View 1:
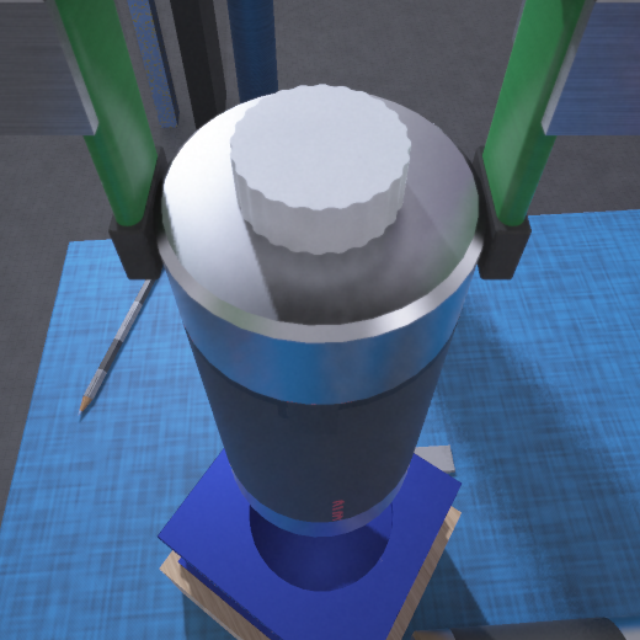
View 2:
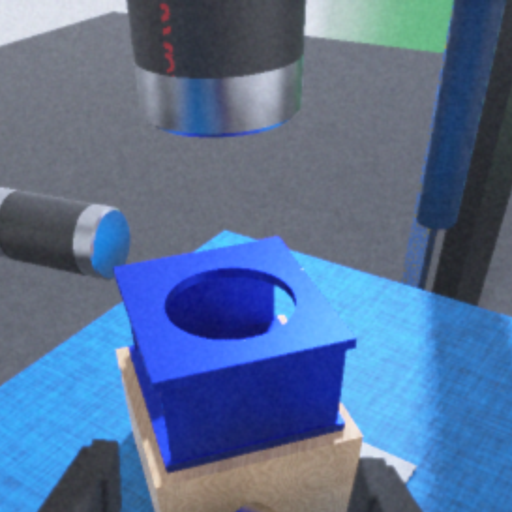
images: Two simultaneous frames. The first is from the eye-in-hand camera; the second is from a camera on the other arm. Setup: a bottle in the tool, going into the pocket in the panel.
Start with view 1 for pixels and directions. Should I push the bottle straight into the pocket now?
Yes. It's lined up and straight, so slide it straight in.
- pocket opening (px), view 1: (321, 508)
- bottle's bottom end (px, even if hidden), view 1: (319, 438)
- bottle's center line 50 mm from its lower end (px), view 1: (319, 375)
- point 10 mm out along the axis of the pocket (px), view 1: (321, 501)
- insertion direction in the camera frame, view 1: [0.00, 0.65, 0.76]
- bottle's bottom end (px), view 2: (221, 110)
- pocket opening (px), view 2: (230, 301)
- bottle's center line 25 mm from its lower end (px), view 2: (217, 36)
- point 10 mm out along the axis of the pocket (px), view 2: (229, 283)
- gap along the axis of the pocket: 87.5 mm
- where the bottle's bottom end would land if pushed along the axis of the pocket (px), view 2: (229, 301)
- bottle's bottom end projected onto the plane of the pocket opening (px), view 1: (319, 508)
